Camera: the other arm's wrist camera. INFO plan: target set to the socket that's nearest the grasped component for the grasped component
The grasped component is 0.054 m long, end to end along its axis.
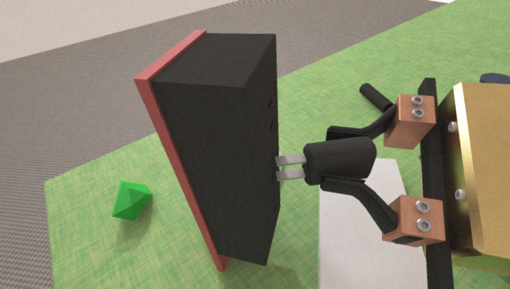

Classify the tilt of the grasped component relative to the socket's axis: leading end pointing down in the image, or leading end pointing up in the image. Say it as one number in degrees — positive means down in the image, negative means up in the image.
+16

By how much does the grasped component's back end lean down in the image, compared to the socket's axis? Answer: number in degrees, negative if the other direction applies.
-16

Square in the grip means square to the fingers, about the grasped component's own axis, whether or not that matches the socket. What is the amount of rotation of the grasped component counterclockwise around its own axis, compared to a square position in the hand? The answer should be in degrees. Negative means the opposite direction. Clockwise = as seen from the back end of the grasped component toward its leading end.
-22

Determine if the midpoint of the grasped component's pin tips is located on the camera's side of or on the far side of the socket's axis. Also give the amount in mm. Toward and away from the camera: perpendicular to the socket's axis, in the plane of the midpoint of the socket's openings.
Unclear from this view: somewhere between 3.0 mm to the camera's side and 11.0 mm to the far side. A closer look or another angle would help.

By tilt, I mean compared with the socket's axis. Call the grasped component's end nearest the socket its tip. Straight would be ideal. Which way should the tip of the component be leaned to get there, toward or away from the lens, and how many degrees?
Away from the lens, 15°

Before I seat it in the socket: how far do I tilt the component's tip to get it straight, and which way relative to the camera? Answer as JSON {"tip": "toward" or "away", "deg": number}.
{"tip": "away", "deg": 15}

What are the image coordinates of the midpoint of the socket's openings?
(273, 166)

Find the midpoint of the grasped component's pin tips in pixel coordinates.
(275, 169)

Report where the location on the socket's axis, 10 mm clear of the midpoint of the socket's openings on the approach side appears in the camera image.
(290, 168)

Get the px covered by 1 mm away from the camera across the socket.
0.3

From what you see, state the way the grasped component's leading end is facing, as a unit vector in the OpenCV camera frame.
[-0.99, 0.13, -0.02]

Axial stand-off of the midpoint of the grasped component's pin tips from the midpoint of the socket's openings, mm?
1.2 mm

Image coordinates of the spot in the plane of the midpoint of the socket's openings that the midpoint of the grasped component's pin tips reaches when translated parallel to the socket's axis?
(273, 169)
